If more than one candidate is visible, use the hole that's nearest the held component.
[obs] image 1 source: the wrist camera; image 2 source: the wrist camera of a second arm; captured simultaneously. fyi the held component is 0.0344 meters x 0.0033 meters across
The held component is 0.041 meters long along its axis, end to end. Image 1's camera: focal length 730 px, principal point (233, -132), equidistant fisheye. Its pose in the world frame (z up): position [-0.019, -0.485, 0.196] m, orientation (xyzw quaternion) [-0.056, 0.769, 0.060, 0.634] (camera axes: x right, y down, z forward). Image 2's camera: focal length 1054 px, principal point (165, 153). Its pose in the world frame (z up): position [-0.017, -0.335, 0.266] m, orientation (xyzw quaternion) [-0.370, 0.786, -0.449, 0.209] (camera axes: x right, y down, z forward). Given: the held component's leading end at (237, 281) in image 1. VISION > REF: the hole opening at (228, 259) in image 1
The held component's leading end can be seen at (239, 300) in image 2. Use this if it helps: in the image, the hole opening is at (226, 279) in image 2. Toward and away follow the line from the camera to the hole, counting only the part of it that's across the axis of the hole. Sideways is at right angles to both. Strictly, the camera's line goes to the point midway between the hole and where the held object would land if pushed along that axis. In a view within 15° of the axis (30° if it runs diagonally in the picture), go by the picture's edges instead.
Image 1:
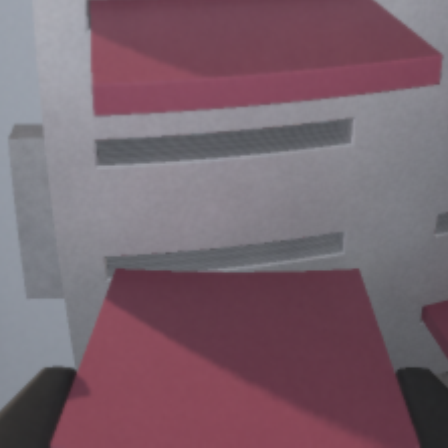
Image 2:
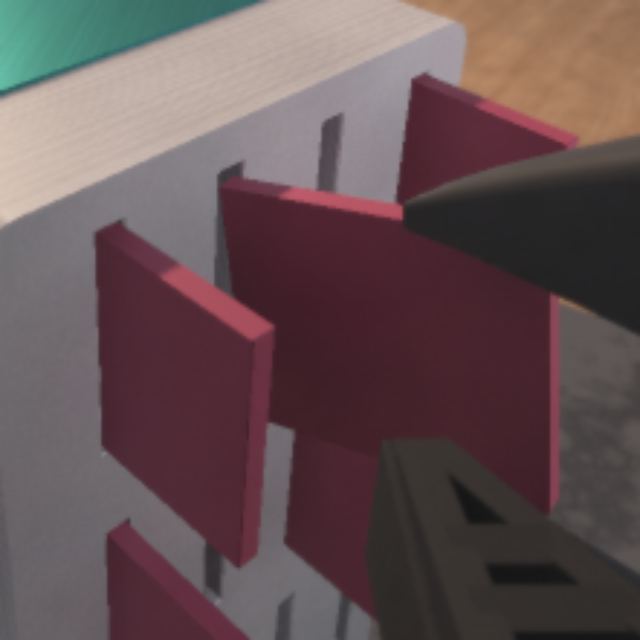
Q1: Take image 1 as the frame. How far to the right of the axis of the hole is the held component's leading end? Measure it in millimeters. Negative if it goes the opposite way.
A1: 0
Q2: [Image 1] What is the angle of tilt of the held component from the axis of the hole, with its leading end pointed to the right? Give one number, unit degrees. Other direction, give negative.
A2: 8
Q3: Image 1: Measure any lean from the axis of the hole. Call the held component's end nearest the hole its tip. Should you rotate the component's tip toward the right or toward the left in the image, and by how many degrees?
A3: Toward the left, 8°
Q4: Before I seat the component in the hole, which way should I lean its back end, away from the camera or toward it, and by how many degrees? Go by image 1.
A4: Away from the camera, by 14 degrees.
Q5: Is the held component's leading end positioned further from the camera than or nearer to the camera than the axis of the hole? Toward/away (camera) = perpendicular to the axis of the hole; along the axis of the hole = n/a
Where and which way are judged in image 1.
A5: Further
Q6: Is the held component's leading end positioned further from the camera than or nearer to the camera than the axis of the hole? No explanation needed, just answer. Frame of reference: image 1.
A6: Further
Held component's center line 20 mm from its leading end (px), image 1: (236, 356)
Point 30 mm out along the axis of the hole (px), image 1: (278, 407)
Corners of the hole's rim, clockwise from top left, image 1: (106, 258), (344, 233), (343, 253), (108, 279)
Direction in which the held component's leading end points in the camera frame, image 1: [0.01, 0.07, 1.00]
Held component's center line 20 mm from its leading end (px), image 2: (378, 335)
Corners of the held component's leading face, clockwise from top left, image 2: (217, 186), (232, 175), (260, 402), (247, 415)
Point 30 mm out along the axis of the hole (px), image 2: (408, 398)
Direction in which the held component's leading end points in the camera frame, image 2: [-0.79, -0.13, 0.60]
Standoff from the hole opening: 4 mm
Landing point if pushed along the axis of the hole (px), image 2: (219, 286)
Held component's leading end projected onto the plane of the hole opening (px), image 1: (232, 265)
